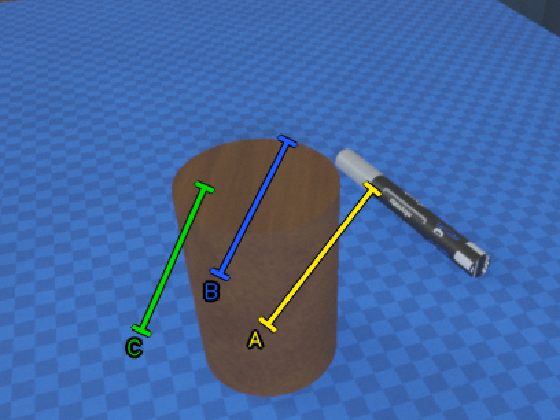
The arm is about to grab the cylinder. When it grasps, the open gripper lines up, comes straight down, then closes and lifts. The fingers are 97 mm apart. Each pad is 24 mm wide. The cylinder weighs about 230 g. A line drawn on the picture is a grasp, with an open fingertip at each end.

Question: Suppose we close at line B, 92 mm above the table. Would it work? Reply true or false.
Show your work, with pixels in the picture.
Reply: Open fingertips: [219, 274] and [287, 141]
Way in: clear.
The fingers overlap it by 9 mm from their tips.
Width at the pads: 68 mm
Once gripped, the pads press on it head-on.
Weight: about 230 g
Center of mass: [264, 271], 0 mm horizontally from the middle of where it's gripped
The pads can hold that.
Answer: true
